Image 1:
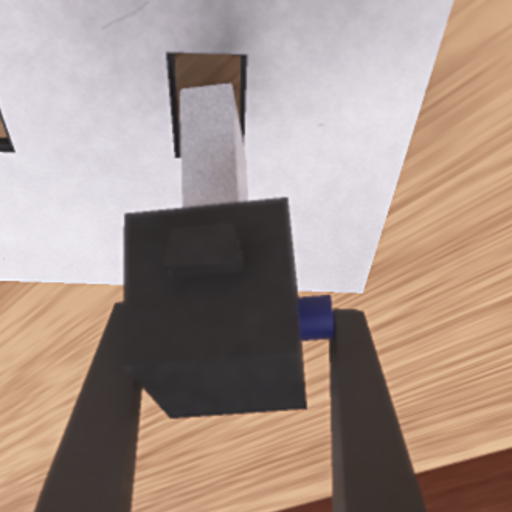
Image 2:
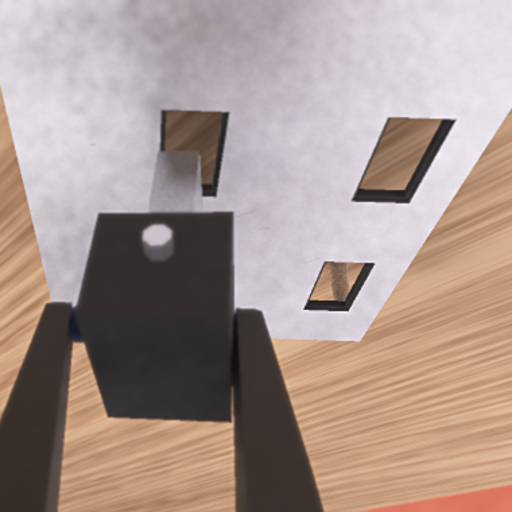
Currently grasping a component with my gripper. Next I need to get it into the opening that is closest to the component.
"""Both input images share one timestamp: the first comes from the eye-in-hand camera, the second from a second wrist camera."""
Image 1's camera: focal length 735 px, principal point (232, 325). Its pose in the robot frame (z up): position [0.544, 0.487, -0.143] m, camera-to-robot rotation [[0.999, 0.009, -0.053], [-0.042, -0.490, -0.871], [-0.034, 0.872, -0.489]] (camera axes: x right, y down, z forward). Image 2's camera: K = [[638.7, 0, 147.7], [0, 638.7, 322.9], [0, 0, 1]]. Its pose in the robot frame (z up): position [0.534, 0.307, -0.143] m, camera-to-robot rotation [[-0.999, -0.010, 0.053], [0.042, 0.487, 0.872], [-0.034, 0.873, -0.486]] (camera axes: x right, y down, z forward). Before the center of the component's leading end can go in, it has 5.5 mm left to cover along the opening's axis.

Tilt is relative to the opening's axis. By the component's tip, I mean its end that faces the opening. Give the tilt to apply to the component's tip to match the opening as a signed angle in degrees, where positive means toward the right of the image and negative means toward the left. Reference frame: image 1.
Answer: +5°

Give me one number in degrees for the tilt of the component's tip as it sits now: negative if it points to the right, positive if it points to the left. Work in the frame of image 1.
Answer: +5°

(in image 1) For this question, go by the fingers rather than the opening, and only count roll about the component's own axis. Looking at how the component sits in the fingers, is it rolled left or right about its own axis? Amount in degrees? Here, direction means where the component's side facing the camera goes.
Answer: Left, 7°

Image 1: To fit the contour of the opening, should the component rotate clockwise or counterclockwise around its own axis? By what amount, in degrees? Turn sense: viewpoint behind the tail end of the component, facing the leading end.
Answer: Clockwise, 8°

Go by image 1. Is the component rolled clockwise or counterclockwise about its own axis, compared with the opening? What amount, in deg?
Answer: Counterclockwise, 8°

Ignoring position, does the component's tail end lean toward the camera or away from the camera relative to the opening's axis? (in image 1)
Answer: Away

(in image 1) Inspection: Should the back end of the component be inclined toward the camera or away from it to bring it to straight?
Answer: The back end should be inclined 9° toward the camera.

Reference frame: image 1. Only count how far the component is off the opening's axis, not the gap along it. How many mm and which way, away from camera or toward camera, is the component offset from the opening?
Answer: 3.0 mm toward the camera.

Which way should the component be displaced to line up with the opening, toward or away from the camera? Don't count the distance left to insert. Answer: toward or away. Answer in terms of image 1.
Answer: away
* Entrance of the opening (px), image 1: (208, 110)
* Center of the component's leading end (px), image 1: (215, 122)
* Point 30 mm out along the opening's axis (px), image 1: (197, 262)
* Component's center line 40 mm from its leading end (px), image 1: (225, 366)
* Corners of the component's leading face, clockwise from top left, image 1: (181, 89), (231, 83), (244, 151), (201, 156)
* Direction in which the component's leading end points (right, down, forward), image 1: [-0.04, -0.94, 0.35]
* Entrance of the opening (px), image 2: (191, 156)
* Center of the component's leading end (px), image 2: (182, 188)
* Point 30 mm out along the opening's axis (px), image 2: (190, 287)
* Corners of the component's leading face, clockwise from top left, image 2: (159, 151), (198, 150), (203, 222), (167, 222)
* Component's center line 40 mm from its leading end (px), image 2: (162, 356)
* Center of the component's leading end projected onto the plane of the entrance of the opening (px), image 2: (182, 167)
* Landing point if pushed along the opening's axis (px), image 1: (216, 97)

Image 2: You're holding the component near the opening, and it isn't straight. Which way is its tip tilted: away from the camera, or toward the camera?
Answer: away

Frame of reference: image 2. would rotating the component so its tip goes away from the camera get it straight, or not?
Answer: no
